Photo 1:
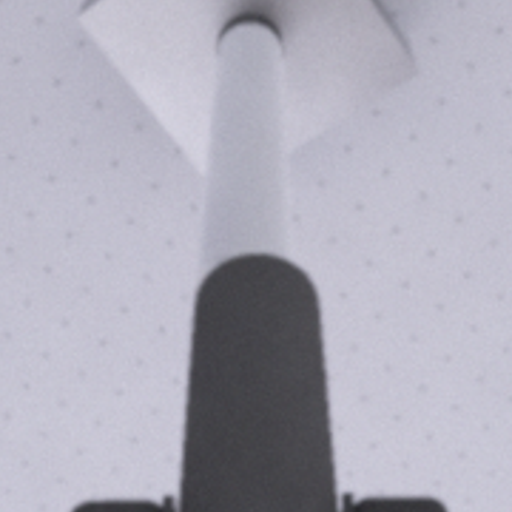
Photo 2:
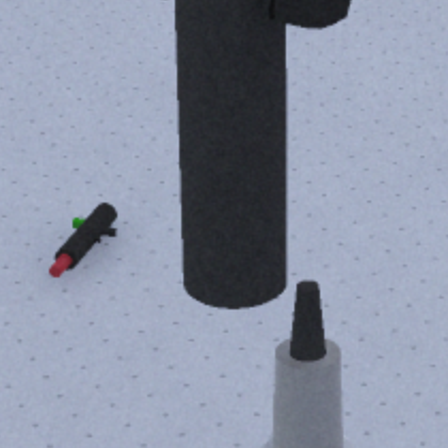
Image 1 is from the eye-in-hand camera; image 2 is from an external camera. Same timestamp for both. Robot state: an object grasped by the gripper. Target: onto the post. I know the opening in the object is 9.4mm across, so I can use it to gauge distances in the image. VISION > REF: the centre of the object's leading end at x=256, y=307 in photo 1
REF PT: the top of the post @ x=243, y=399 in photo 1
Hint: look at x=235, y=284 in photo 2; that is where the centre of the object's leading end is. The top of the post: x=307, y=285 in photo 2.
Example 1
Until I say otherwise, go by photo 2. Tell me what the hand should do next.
Shift the object 8.1 mm to the right and 10.8 mm further from the camera. Then guide it straight on.
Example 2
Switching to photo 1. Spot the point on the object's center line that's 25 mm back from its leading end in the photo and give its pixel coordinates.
x=258, y=465
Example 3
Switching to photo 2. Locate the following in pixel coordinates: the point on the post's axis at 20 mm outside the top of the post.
x=307, y=127
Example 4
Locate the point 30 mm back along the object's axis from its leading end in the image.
x=230, y=26
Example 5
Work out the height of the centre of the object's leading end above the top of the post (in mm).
6.3 mm
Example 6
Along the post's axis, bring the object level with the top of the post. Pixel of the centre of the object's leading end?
x=236, y=334
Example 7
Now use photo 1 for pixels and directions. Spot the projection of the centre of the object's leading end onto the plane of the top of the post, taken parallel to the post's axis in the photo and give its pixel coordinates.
x=256, y=277
